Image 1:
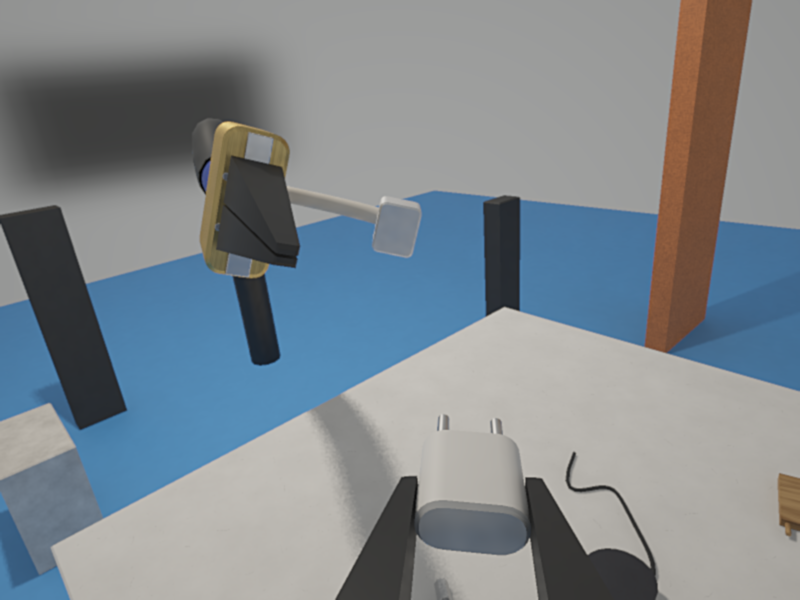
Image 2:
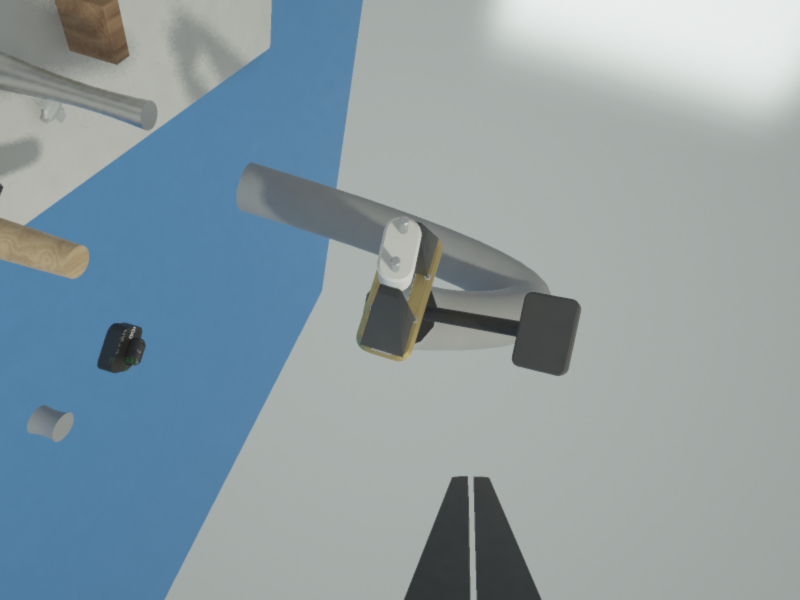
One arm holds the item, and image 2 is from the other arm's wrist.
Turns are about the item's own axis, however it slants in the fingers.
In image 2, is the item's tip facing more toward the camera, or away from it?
Toward

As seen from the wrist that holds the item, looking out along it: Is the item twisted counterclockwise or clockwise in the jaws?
Clockwise

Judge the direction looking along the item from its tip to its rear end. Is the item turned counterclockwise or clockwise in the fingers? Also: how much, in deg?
5° counterclockwise

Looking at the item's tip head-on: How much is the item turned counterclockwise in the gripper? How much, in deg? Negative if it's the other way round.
5

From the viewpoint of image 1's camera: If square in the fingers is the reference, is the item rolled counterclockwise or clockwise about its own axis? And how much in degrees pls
5° clockwise
